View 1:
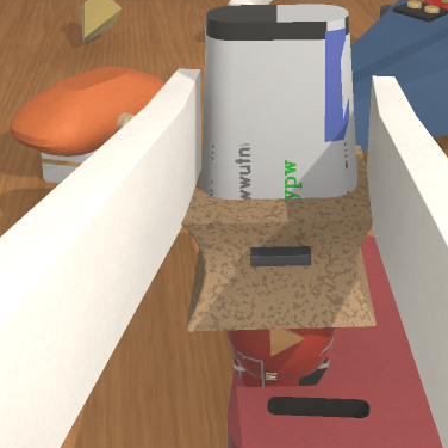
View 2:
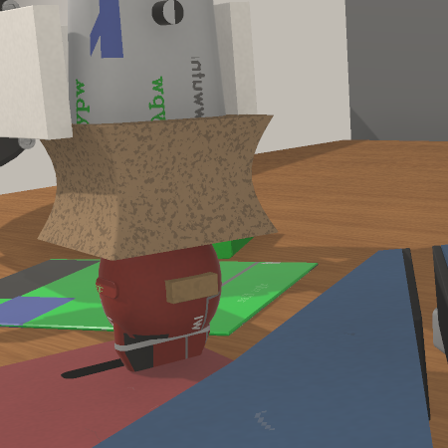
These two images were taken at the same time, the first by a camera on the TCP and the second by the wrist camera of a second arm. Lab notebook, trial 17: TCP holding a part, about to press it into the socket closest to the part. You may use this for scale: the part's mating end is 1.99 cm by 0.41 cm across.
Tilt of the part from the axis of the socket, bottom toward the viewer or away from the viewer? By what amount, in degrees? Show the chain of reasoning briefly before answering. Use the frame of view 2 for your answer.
If it were straight, the part would be seen about 72° from end-on
It's seen about 72° from end-on
Its top leans 72 - 72 = 0°
=> 0°
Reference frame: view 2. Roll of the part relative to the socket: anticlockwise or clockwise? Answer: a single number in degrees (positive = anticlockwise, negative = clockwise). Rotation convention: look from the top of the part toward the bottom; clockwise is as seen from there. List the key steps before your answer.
Across its bottom, its midline runs from (128, 370) to (199, 352)
Matched to the socket, that would run from (127, 369) to (201, 352)
So it's rolled about 4° anticlockwise
=> 4
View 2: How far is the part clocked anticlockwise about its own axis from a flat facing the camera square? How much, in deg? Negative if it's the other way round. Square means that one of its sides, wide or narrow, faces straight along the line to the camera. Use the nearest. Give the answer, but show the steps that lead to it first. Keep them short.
Across its bottom, its midline runs from (128, 370) to (199, 352)
Square to the camera, that would run from (123, 364) to (206, 357)
So it's rolled about 30° anticlockwise
=> 30
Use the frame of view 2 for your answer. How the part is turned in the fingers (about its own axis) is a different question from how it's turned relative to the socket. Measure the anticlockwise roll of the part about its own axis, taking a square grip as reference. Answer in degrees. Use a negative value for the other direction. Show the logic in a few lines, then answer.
Across its bottom, its midline runs from (128, 370) to (199, 352)
Square in the fingers, that would run from (127, 369) to (201, 352)
So it's rolled about 4° anticlockwise
=> 4
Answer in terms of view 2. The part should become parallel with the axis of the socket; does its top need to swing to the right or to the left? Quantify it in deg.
left, 1°
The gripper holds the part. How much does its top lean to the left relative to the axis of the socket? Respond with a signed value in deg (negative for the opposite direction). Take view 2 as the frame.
-1
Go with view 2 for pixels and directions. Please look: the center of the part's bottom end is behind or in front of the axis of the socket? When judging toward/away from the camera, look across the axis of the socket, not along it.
in front
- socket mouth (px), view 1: (318, 407)
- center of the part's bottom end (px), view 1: (281, 380)
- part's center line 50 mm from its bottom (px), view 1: (279, 163)
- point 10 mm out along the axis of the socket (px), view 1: (319, 365)
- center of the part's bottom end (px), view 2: (165, 361)
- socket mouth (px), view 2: (113, 364)
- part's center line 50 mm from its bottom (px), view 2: (148, 99)
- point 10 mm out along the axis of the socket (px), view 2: (109, 314)
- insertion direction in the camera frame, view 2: [0.05, 0.98, 0.19]
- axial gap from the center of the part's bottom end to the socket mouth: 0.3 mm
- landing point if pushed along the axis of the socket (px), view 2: (165, 362)
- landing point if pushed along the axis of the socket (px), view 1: (281, 382)
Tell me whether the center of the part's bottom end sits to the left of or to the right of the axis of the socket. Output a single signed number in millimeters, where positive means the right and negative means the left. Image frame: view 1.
-7.7
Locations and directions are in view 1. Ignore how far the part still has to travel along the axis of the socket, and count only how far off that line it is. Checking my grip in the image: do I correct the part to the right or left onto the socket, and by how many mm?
Right, 7.7 mm
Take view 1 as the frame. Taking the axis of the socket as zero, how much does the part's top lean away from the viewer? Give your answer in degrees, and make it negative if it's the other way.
0
